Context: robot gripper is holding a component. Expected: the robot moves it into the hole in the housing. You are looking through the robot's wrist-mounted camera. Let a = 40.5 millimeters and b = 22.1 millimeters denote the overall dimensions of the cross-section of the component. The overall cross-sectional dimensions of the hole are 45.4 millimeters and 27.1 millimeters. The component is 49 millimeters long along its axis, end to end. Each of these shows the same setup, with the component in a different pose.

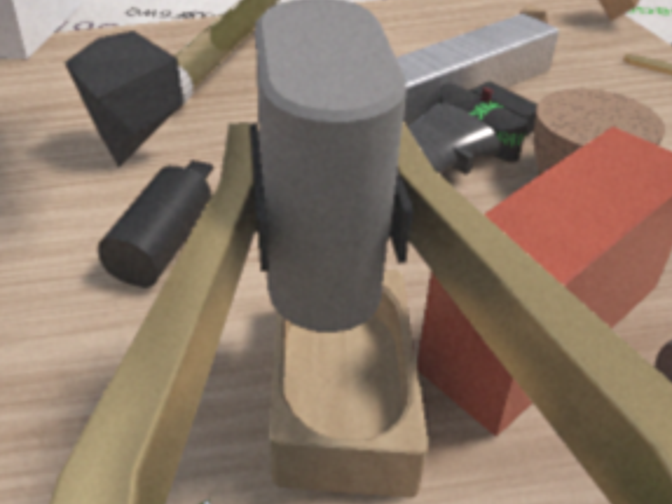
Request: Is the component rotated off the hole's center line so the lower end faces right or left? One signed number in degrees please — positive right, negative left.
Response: -1
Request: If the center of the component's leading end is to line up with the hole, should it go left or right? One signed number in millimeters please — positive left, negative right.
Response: -6.4
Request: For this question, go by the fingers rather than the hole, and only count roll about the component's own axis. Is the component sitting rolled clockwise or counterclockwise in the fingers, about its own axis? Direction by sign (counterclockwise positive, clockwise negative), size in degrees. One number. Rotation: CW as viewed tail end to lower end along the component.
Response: 0
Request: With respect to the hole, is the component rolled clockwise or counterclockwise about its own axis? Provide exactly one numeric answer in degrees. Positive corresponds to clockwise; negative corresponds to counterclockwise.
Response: -7
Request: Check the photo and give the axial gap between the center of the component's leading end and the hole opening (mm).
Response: 27.8

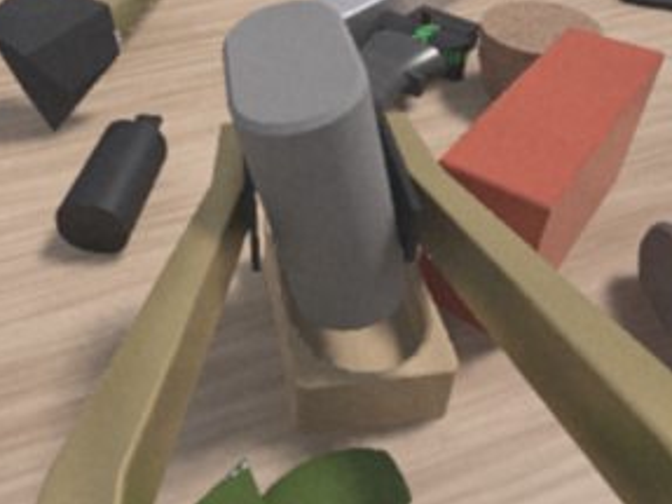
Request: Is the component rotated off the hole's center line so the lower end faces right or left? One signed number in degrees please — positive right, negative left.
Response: 13
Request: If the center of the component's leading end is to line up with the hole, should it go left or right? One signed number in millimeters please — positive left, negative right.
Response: -2.1
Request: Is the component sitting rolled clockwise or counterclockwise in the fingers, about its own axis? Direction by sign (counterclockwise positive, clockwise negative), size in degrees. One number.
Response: 2
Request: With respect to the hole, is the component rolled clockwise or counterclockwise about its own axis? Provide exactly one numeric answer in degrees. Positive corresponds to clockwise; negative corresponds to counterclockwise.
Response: 2
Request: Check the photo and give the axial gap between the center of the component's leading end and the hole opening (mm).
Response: 9.3

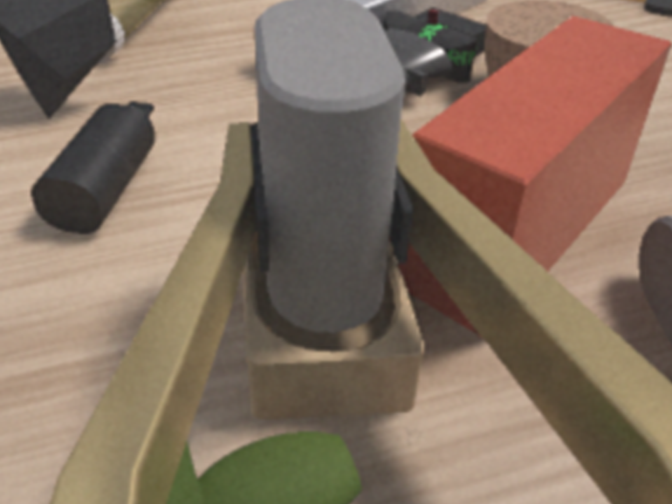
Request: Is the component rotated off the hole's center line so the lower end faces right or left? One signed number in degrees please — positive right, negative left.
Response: 0
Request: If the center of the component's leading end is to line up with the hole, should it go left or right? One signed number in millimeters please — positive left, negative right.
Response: 0.0
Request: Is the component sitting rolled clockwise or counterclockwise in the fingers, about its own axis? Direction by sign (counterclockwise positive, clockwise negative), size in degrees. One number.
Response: 0
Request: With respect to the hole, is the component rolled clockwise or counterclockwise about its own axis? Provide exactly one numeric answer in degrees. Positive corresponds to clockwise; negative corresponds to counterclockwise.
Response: 0
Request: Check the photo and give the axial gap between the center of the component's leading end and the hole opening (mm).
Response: 0.2

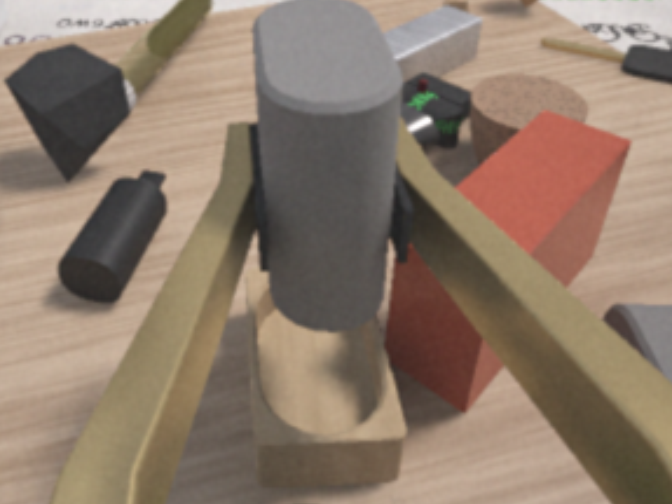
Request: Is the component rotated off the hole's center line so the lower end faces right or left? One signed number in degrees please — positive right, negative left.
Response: 1
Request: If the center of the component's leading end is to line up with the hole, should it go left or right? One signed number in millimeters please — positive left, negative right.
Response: 0.4
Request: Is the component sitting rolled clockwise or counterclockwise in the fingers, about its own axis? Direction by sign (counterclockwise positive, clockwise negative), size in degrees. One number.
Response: 0
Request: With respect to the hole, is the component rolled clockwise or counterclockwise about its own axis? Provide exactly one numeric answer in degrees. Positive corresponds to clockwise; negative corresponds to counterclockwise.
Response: 0
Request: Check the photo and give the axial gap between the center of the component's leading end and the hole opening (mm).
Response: 29.9

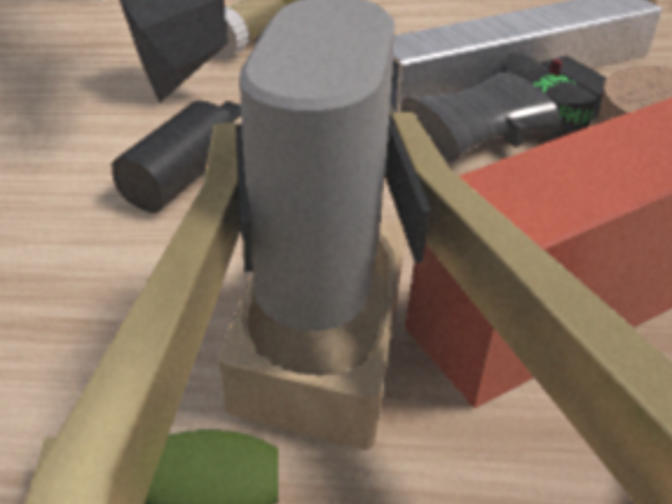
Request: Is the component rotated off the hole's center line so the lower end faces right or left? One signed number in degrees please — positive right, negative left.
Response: 1
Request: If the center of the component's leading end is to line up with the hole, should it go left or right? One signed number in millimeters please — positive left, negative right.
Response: -0.4
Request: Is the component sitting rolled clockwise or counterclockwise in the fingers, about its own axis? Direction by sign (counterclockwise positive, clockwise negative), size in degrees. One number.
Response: -19
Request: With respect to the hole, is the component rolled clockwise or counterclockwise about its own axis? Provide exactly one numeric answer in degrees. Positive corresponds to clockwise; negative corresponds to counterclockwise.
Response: 0
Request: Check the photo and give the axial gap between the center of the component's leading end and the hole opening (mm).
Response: 10.2

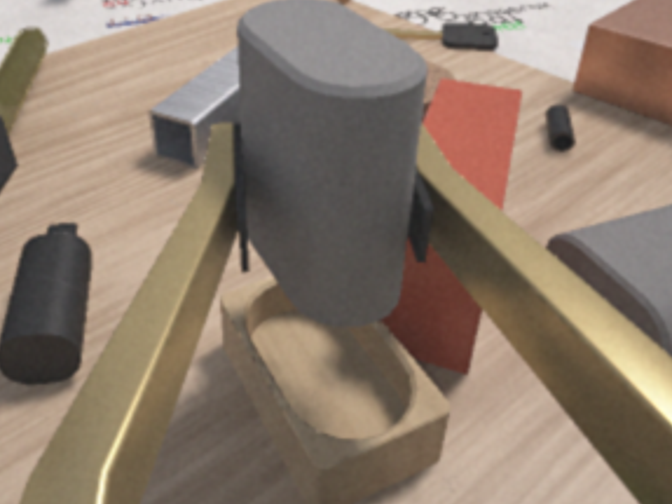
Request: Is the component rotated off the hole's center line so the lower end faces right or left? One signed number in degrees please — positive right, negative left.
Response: 0
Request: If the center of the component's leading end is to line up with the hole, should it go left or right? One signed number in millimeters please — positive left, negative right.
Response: -2.1
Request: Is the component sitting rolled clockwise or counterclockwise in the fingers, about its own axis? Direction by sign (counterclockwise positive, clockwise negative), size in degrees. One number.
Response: 22
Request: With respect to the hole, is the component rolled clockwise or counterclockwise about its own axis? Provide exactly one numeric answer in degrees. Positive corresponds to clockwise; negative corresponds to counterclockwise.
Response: 0
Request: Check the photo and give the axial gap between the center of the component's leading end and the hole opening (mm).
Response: 24.8

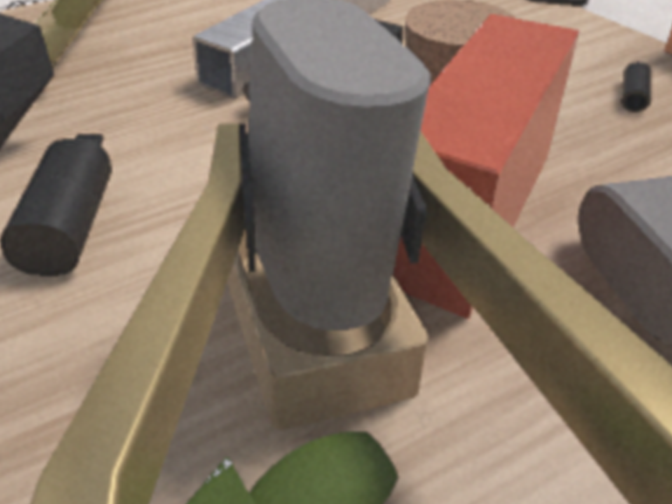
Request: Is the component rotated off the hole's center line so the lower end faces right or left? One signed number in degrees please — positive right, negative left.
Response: -4
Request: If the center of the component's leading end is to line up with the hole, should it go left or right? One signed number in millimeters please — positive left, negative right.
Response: 0.3
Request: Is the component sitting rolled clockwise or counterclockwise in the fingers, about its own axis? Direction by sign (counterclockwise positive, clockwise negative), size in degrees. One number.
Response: 14
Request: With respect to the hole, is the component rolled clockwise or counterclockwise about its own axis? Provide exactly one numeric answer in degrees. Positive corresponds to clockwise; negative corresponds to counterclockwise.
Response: -2
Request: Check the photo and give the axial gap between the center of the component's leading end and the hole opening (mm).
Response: 6.3

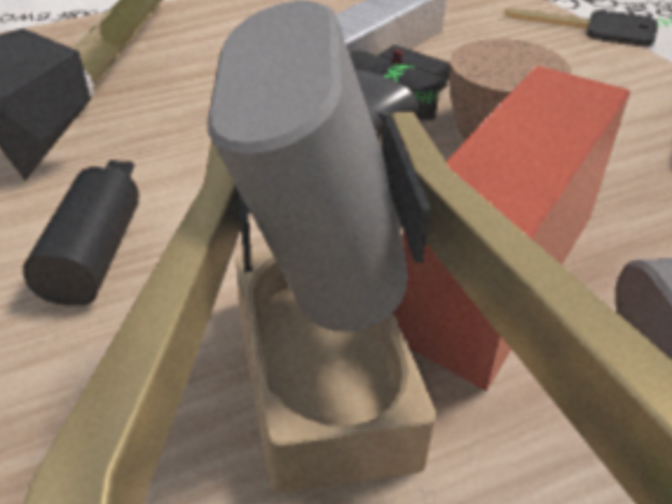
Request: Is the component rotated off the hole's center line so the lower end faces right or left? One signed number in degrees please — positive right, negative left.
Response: 17
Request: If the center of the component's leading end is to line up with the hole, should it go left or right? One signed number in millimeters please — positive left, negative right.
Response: 5.0
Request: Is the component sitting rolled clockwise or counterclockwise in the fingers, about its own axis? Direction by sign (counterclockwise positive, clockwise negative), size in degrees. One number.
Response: -8
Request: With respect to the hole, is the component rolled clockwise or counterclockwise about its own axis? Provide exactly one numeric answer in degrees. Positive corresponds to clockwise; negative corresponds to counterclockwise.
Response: 14
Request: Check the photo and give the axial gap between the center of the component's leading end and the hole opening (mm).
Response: 14.9
